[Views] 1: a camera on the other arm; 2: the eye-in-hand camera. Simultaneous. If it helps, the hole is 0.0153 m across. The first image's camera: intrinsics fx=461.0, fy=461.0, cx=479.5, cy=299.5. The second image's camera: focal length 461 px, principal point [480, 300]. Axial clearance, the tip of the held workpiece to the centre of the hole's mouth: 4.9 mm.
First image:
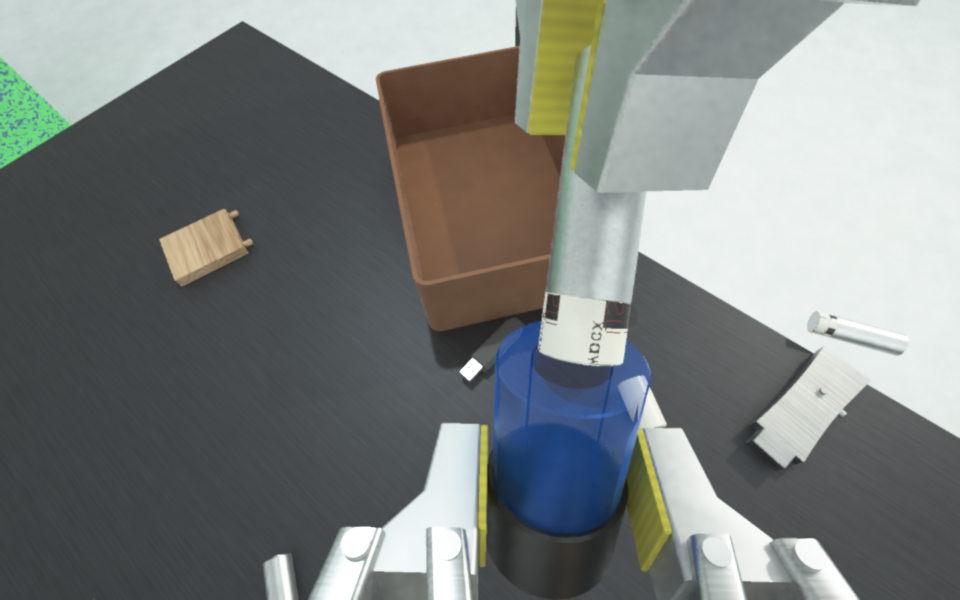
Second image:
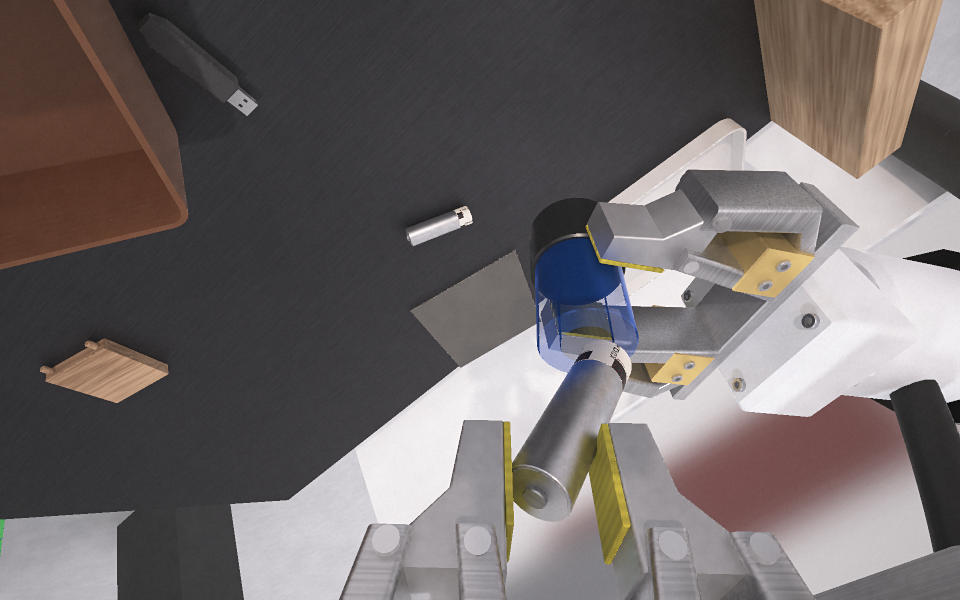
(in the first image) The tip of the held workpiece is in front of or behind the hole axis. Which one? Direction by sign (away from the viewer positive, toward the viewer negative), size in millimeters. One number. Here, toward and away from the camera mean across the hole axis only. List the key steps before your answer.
The first image: tip at [579, 357], hole at [571, 360]
The second image: tip at [605, 361], hole at [587, 344]
Let g be the gap along the axis, d the offset away from the first image's camera, and s the offset to the right in the first image
s ≈ 1.2 mm
In the first image it looks 0.8 mm out along the axis: 0.79 g + 0.62 d - 0.01 s = 0.8
In the second image it looks 5.3 mm out along the axis: 0.75 g - 0.45 d - 0.48 s = 5.3
Solving: g = 4.9 mm, d = -4.9 mm
So: -4.9
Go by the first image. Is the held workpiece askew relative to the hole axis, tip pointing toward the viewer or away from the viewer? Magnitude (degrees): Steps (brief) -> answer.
If it were straight, the held workpiece would be seen about 53° from end-on
It's seen about 81° from end-on
Its tail end leans 81 - 53 = 28° away from the viewer, so its tip points toward the viewer
So: Toward, 28°
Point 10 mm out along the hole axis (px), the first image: [578, 316]
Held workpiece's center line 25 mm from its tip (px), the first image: [598, 211]
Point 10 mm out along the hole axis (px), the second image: [590, 372]
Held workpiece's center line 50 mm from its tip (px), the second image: [536, 495]
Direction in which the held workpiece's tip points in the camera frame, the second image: [0.48, -0.42, 0.77]
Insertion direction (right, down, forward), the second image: [0.07, -0.68, 0.73]
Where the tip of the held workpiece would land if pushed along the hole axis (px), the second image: [603, 348]
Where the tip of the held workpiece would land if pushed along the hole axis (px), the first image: [576, 378]
